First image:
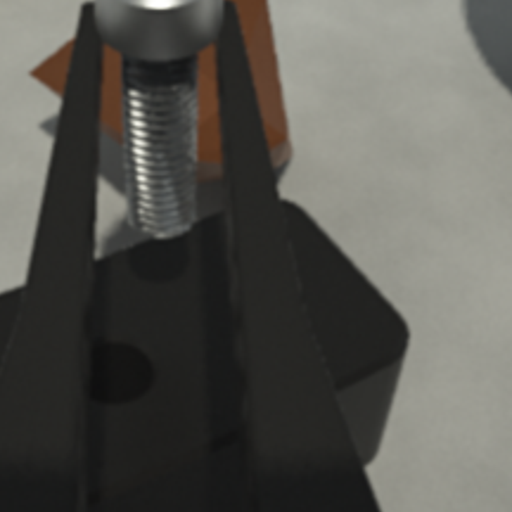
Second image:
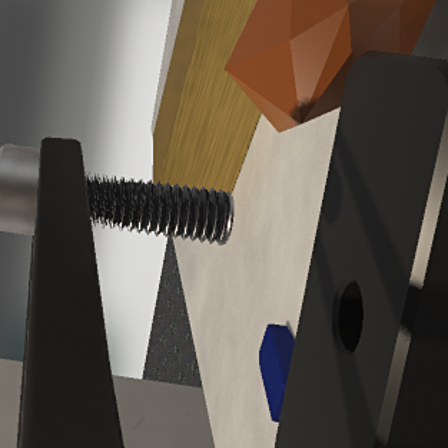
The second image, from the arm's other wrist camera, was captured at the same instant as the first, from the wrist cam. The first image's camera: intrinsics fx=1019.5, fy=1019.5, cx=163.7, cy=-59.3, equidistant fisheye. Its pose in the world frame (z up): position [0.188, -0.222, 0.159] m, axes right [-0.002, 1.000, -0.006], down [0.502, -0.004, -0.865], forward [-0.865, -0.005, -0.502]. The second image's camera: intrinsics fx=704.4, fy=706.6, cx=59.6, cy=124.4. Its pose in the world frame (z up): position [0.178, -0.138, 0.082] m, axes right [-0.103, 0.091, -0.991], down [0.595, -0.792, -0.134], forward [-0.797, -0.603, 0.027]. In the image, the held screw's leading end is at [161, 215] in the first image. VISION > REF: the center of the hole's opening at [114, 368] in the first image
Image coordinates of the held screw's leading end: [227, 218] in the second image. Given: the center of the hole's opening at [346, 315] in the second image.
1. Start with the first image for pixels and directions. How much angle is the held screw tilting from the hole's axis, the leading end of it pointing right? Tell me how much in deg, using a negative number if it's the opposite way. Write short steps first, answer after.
Leading end at [161, 215]
30 mm back along its center line: [159, 45]
If it were straight, that would be at [159, 45]
The difference has a component of 0.0 px right
At about 8.03 px/mm, that's 0.0 / 8.03 = 0.0 mm
Its tail end leans asin(0.0 / 30) = 0° that way
Answer: 0
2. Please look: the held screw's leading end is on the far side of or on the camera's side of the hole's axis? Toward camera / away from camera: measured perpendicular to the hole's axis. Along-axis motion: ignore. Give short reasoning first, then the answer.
The first image: leading end at [161, 215], hole at [114, 368]
The second image: leading end at [227, 218], hole at [346, 315]
Let g be the gap along the axis, d the offset away from the first image's camera, and s the offset to the right in the first image
s ≈ 7.6 mm
In the first image it looks 21.5 mm out along the axis: 0.59 g + 0.81 d - 0.03 s = 21.5
In the second image it looks 20.3 mm out along the axis: 0.93 g + 0.26 d - 0.27 s = 20.3
Solving: g = 20.8 mm, d = 11.7 mm
Answer: far side
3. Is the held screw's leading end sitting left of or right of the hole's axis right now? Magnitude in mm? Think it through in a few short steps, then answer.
Leading end at [161, 215], hole at [114, 368]
Gap along the axis ≈ 20.8 mm
Pushed straight in, it lands at [162, 307]
Its miss has a component of 50.3 px right
Scale that way ≈ 6.59 px/mm
Offset = 50.3 / 6.59 = 7.6 mm
Answer: right, 7.6 mm
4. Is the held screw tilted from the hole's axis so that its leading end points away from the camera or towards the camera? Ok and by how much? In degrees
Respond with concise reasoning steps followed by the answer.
If it were straight, the held screw would be seen about 44° from end-on
It's seen about 44° from end-on
Its tail end leans 44 - 44 = 0°
Answer: 0°
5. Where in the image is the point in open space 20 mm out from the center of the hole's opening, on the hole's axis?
[108, 283]
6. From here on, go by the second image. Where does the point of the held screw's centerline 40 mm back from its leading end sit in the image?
[5, 187]
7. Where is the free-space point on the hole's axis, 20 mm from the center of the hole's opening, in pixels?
[228, 298]
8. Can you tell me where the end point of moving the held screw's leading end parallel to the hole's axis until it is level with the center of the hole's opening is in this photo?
[344, 234]
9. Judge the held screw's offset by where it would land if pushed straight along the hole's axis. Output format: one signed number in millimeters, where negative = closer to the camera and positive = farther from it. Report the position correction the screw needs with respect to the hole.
-3.4
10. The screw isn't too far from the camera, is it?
Yes, it is.
